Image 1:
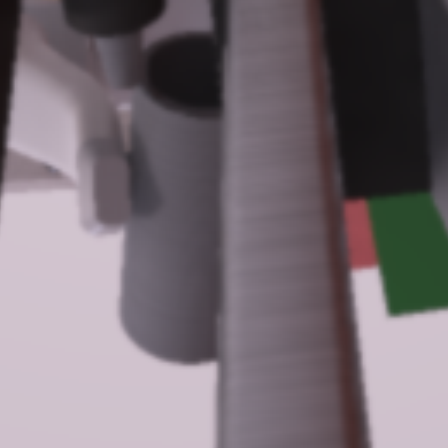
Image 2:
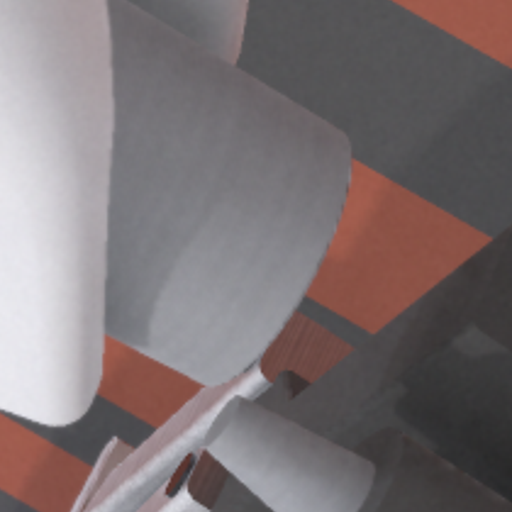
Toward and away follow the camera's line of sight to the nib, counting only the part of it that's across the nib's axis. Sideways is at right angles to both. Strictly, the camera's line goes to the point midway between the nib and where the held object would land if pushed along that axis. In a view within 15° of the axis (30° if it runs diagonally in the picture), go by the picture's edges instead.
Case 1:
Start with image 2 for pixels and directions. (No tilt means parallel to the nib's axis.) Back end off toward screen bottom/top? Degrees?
Toward screen bottom, 7°

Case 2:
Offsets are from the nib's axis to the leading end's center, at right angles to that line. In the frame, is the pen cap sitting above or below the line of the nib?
Above

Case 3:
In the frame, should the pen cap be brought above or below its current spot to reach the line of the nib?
Below

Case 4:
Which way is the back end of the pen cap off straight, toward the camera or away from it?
Toward the camera, by 7°.
